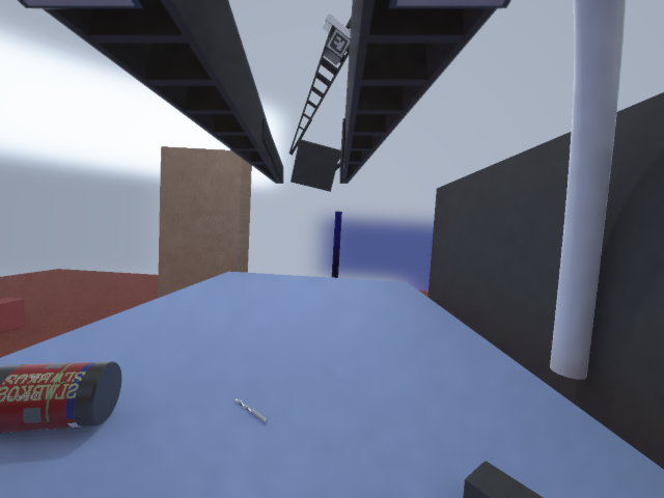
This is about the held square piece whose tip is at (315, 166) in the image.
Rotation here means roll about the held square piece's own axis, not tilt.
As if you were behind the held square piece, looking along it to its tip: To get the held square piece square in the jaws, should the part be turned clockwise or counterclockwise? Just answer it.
counterclockwise

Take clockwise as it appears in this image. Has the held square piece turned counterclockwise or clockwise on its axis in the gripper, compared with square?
counterclockwise

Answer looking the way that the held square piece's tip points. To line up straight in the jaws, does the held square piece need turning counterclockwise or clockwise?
counterclockwise

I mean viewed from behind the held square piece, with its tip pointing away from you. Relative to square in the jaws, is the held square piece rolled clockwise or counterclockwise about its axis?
clockwise
